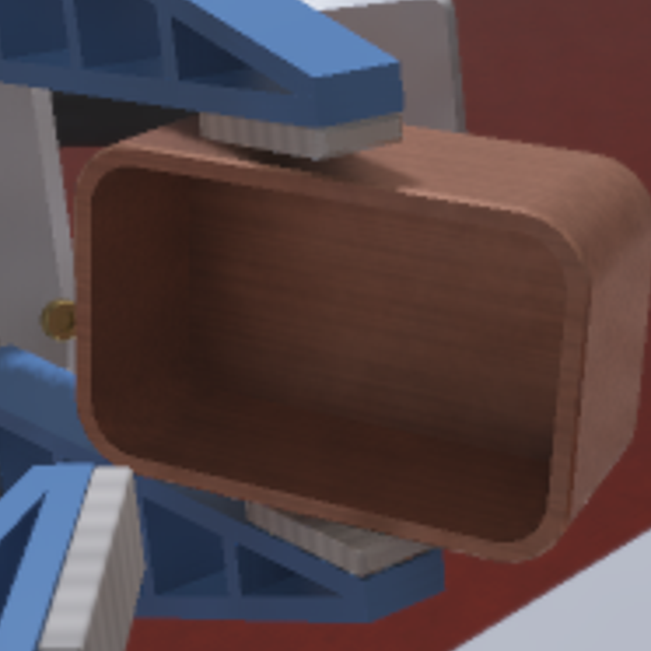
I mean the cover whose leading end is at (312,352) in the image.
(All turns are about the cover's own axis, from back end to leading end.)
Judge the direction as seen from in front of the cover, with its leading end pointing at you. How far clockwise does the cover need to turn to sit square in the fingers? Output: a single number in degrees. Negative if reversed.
-9
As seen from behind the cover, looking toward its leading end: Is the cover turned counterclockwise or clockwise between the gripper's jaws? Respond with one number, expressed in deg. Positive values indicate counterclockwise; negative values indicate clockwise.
9
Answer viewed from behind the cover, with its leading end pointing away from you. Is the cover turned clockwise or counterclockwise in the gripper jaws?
Counterclockwise
